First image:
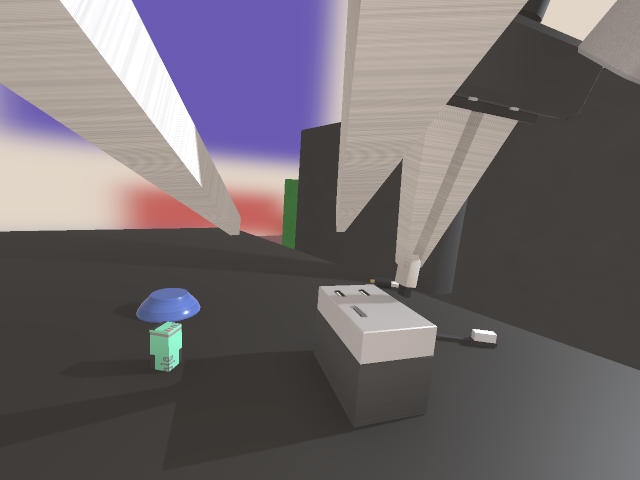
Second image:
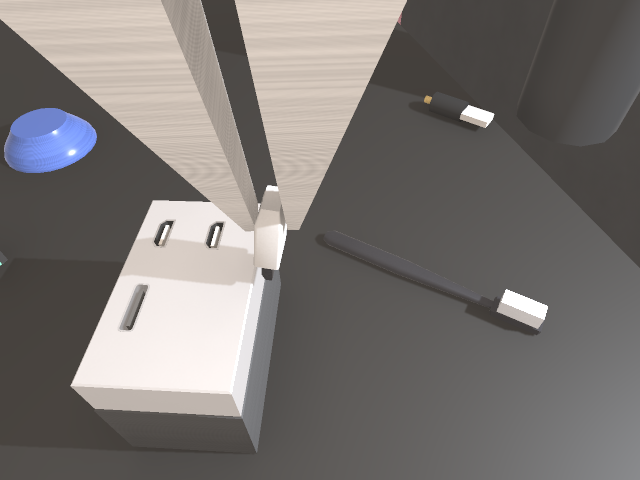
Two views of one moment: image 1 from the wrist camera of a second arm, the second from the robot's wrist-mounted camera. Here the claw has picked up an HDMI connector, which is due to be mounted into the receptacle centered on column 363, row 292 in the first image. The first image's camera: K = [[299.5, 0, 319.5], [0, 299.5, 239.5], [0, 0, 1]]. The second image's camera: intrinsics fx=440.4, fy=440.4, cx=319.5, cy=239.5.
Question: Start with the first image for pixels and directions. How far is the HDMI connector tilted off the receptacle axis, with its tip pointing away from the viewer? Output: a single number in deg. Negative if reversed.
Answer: -6
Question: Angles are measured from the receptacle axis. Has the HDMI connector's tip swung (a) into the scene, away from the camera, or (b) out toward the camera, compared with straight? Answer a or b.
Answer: b
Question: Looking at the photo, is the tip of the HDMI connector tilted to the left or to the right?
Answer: To the left.
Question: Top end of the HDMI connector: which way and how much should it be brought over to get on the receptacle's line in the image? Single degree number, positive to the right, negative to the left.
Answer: -5°
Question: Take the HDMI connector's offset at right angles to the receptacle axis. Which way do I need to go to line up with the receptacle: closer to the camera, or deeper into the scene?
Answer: Deeper into the scene.
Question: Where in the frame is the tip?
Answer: (402, 295)
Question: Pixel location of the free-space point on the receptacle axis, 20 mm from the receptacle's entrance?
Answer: (366, 269)
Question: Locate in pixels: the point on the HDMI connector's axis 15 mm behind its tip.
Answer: (406, 277)
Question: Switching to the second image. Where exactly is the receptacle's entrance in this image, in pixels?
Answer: (214, 234)
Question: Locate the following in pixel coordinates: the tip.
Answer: (269, 266)
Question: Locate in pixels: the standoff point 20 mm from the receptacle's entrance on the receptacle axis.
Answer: (204, 200)
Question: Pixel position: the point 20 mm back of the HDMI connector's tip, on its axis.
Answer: (271, 230)
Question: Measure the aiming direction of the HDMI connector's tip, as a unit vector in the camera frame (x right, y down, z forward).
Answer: [-0.12, 0.69, 0.72]
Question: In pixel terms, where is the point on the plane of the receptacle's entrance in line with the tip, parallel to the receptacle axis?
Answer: (270, 270)
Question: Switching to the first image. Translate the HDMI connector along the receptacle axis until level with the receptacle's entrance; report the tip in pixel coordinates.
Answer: (402, 298)
